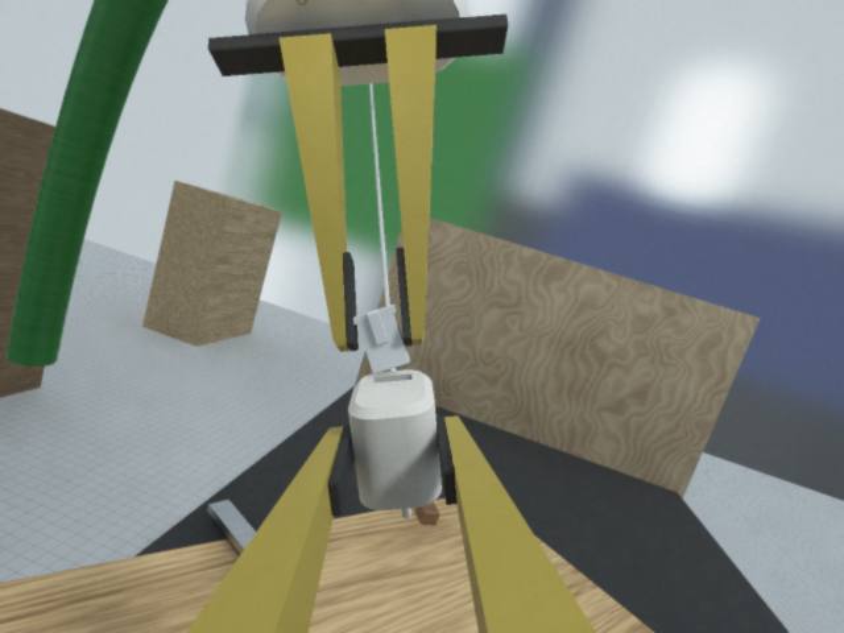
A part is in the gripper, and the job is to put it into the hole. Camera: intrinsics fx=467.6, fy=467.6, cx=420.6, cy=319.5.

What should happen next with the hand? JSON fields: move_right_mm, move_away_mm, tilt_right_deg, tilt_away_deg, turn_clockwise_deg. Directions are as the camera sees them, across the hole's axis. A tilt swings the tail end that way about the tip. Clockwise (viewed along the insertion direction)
{"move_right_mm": -0.2, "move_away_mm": -4.0, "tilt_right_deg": 12, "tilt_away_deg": -8, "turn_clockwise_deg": 0}
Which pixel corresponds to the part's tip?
[392, 367]
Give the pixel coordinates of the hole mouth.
[392, 378]
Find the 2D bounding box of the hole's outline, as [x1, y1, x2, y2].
[372, 373, 412, 383]
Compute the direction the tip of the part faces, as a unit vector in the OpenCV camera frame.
[0.30, 0.95, 0.11]
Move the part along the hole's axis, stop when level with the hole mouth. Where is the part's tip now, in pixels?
[392, 373]
